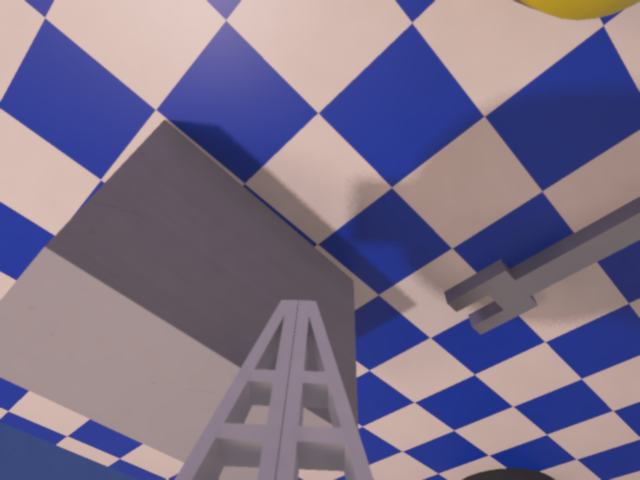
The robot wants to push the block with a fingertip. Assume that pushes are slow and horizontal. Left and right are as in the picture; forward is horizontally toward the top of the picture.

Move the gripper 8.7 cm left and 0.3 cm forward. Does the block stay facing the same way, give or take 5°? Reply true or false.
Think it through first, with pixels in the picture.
The push goes from [299, 308] to [2, 292].
In the picture, it goes mostly left.
The center of mass is at [204, 308]. Projected to the push's height, it's at [176, 385].
The push's line passes above the center of mass.
Pushing left, above the center of mass, turns it counterclockwise.
Answer: false

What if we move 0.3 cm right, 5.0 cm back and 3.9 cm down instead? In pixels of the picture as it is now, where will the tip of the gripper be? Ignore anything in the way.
[315, 324]

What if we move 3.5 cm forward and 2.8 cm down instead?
[302, 154]

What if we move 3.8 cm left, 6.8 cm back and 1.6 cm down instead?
[216, 392]

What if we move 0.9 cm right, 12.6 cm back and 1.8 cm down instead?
[327, 460]

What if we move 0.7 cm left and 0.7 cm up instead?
[273, 324]

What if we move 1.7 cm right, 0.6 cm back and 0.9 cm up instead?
[356, 349]

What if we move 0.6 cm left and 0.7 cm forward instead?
[276, 290]
